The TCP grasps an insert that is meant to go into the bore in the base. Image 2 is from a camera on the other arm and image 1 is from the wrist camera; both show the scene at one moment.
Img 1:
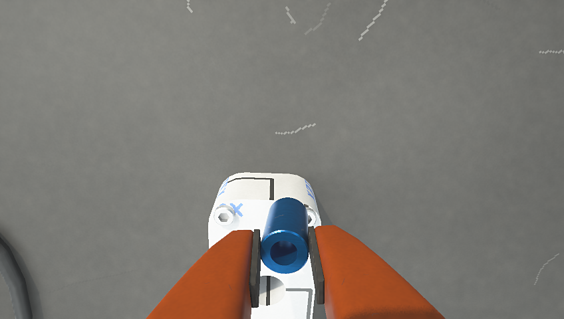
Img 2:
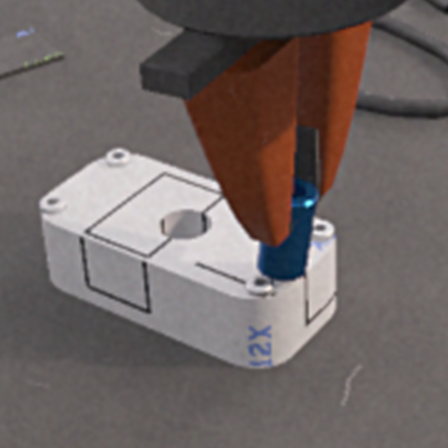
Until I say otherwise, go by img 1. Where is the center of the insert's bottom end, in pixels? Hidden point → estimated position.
[288, 215]
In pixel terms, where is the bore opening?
[266, 290]
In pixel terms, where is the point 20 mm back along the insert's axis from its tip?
[284, 250]
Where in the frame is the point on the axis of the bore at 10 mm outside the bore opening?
[265, 313]
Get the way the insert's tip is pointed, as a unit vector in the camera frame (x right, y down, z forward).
[0.07, -0.26, 0.96]
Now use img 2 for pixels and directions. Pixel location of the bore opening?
[185, 224]
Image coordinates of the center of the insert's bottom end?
[281, 266]
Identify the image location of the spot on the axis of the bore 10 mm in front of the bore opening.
[182, 191]
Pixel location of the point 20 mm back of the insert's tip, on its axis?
[291, 194]
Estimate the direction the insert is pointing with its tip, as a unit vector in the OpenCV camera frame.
[-0.11, 0.83, 0.55]
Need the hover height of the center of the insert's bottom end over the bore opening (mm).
4 mm
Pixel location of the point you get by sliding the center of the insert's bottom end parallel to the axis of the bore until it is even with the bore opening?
[282, 278]
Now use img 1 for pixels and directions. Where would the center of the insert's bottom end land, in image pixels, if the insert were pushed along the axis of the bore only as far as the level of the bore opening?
[287, 209]
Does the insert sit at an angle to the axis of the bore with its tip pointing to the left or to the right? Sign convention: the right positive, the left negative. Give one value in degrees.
5
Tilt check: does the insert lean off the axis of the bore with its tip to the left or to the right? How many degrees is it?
right, 5°
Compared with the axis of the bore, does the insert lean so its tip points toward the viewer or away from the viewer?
away
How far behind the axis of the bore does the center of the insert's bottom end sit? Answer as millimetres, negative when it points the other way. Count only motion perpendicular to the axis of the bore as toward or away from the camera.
-33
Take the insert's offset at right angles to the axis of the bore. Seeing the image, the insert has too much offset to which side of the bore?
The right
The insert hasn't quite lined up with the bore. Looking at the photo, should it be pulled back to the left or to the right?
It should be pulled back to the left.
